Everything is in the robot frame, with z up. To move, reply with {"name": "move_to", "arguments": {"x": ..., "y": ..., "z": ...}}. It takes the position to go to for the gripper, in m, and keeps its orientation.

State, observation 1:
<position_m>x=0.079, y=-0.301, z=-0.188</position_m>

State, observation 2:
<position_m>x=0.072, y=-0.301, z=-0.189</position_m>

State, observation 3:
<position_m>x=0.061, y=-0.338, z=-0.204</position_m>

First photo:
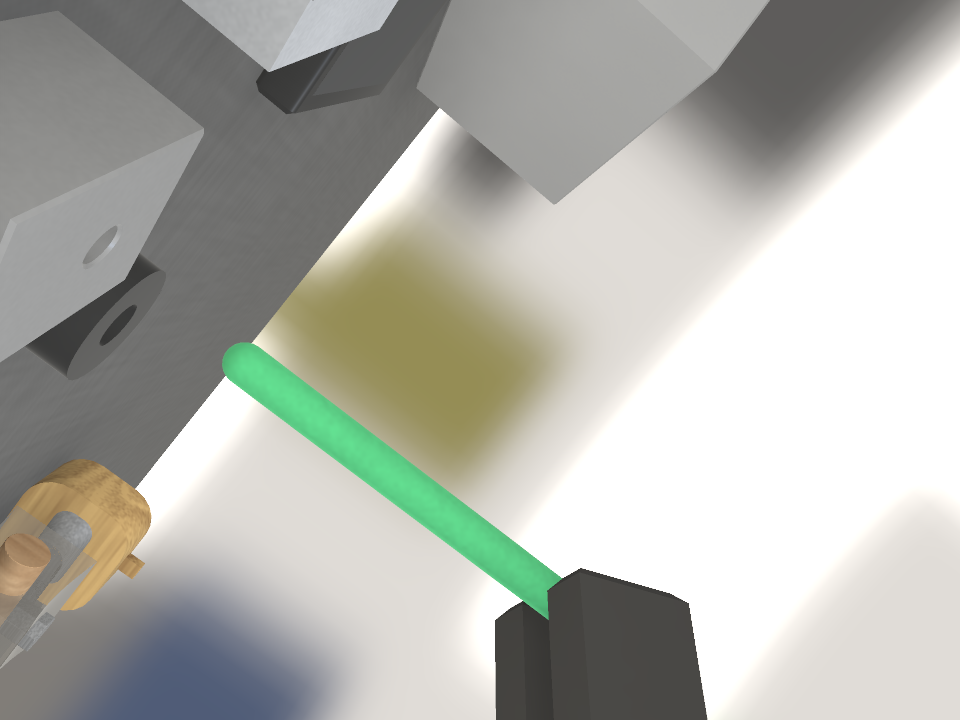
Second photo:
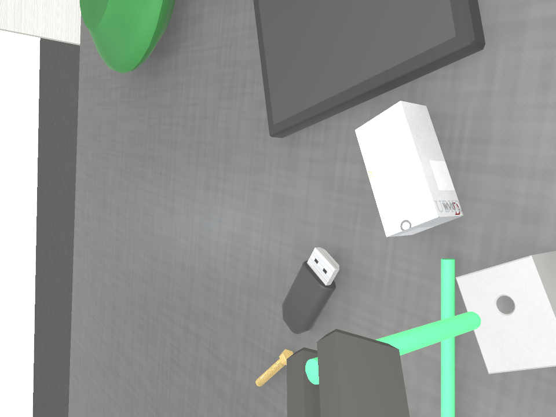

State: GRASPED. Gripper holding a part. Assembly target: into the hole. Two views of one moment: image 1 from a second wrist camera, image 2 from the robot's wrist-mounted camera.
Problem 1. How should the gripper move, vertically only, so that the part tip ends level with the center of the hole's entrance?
{"name": "move_to", "arguments": {"x": 0.061, "y": -0.338, "z": -0.220}}
